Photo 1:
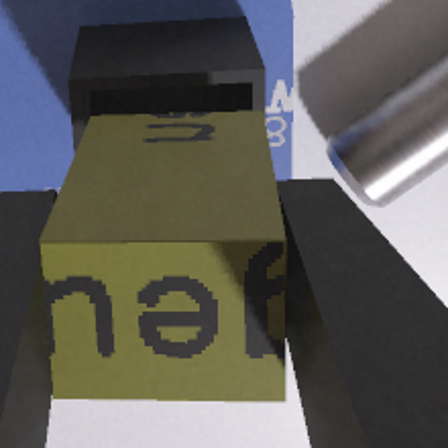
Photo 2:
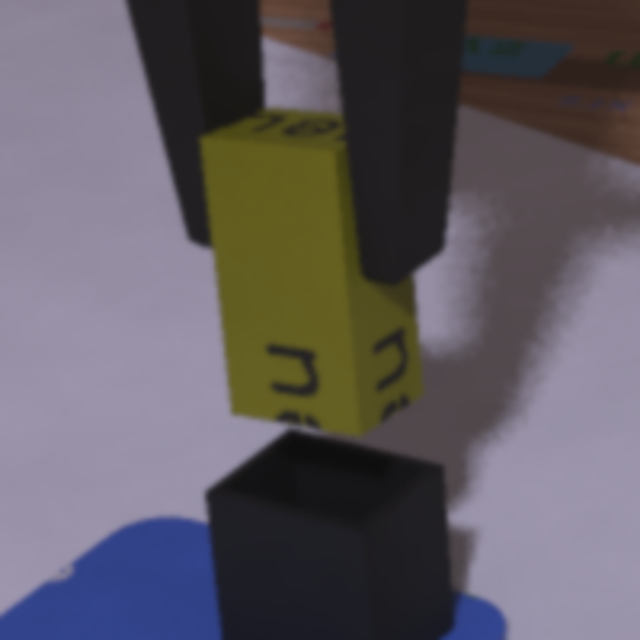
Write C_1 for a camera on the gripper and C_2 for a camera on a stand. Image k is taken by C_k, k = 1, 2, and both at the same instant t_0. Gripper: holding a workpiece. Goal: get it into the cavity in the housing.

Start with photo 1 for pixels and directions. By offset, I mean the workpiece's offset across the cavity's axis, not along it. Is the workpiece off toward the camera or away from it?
toward

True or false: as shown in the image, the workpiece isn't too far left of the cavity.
True

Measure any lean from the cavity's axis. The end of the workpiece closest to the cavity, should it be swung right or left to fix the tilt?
It should be swung left.

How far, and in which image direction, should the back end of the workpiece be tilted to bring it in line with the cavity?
3° to the right

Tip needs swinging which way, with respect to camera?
Toward the camera.

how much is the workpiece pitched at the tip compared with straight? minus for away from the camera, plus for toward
-4°

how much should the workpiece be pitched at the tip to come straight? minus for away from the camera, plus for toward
+4°
